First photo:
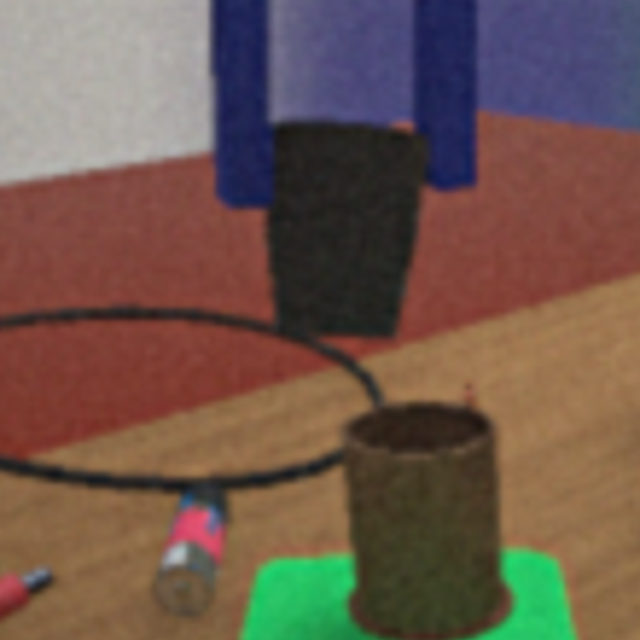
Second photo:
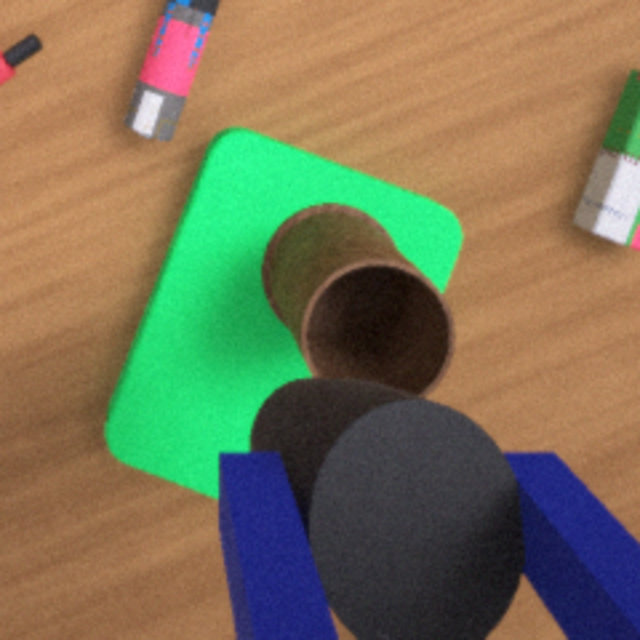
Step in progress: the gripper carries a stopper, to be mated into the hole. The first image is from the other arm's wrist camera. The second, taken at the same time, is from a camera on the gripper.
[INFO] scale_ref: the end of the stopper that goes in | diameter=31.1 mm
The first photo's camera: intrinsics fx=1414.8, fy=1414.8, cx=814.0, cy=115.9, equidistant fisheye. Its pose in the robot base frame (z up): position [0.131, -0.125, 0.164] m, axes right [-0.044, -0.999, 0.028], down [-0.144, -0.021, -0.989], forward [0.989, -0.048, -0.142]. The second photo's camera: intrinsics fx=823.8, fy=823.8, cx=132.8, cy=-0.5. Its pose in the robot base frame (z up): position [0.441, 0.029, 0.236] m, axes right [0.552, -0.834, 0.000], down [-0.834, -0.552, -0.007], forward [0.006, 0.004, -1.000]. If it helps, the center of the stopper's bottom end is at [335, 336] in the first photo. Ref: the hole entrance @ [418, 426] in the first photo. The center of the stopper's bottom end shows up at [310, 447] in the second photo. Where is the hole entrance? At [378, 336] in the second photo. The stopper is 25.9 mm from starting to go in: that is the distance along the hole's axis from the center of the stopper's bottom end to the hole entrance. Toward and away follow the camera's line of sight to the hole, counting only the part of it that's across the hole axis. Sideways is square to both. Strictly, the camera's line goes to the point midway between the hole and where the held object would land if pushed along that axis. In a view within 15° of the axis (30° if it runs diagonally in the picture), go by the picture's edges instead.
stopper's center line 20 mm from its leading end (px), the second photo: [356, 481]
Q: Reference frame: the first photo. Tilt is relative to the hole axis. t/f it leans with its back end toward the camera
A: false
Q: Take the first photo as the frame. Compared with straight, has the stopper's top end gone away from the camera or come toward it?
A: Away
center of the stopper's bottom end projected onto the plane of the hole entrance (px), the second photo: [285, 384]
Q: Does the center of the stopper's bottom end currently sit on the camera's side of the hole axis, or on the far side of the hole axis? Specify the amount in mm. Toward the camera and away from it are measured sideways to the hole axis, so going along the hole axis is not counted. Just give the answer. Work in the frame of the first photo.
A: 16 mm to the camera's side
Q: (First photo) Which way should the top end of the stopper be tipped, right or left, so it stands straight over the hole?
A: It should be tipped left.
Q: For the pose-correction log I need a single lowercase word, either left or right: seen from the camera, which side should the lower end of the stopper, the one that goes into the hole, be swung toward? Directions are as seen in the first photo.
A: right
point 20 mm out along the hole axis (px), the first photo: [414, 337]
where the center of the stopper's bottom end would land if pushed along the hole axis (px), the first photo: [343, 458]
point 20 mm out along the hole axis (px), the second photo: [408, 377]
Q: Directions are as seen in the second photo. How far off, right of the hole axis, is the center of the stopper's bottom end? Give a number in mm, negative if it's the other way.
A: -23
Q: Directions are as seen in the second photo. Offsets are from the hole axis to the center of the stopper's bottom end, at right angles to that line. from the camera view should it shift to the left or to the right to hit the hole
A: to the right
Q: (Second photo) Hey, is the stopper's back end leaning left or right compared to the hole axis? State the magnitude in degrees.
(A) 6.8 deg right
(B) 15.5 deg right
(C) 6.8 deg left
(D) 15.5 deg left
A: B
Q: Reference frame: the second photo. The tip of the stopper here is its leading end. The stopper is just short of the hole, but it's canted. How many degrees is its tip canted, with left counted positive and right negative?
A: +15.5°
